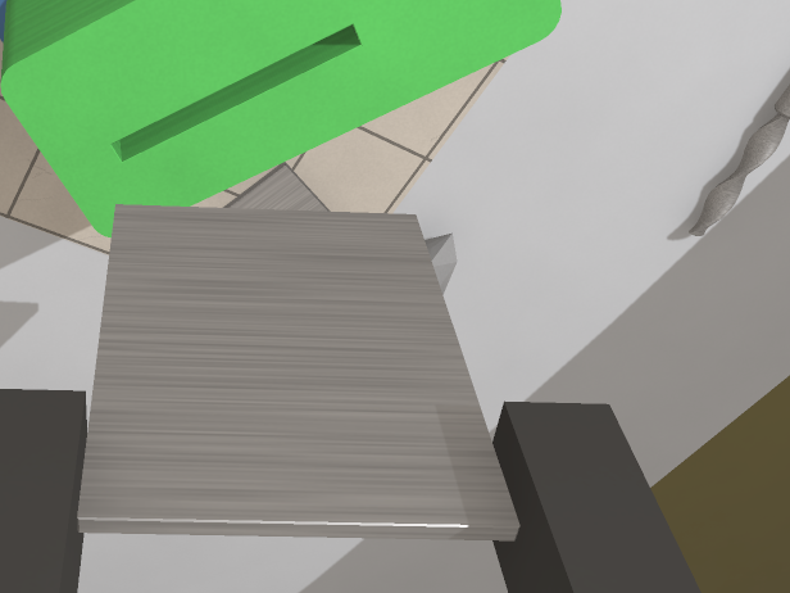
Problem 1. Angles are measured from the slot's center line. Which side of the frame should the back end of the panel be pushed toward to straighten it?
Right
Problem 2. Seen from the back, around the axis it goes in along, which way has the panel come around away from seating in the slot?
Clockwise
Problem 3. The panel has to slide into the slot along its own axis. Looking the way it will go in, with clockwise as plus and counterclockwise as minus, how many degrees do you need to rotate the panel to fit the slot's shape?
-28°
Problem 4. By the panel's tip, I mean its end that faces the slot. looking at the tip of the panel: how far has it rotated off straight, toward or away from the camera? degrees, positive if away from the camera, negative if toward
+6°
